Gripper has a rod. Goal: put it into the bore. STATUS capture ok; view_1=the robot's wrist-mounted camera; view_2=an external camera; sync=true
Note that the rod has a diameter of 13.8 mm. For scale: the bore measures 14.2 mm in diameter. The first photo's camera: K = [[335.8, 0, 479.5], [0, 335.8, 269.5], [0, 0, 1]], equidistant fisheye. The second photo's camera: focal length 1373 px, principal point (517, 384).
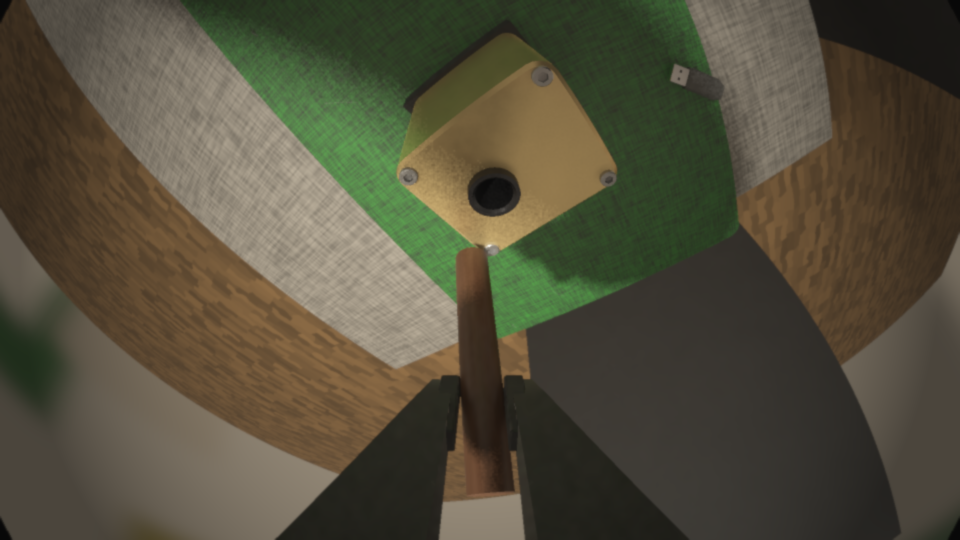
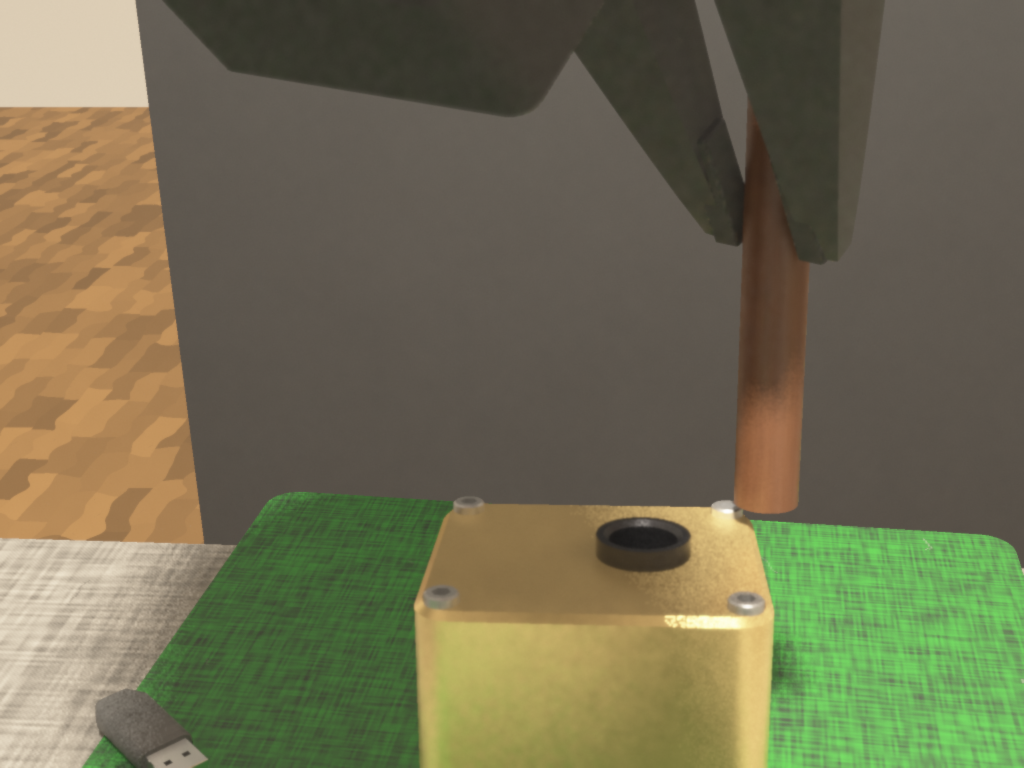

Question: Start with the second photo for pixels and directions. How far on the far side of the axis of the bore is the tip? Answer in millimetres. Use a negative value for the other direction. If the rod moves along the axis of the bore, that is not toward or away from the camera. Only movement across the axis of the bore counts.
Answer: 21.1
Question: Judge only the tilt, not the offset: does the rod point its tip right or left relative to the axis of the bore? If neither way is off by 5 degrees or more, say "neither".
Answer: neither
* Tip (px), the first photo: (471, 258)
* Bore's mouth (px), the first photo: (494, 196)
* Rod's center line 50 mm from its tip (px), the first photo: (479, 365)
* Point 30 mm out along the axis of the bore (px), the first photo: (504, 253)
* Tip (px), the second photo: (765, 502)
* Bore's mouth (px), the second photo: (643, 534)
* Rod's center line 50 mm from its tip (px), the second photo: (775, 275)
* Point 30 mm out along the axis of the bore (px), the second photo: (645, 393)
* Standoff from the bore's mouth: 0.1 mm
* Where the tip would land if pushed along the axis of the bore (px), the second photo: (765, 502)
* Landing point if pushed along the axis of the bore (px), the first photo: (471, 258)
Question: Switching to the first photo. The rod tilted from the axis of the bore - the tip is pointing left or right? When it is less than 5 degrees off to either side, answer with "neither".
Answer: neither
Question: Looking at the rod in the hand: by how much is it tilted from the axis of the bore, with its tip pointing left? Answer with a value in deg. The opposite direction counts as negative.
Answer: 0.0
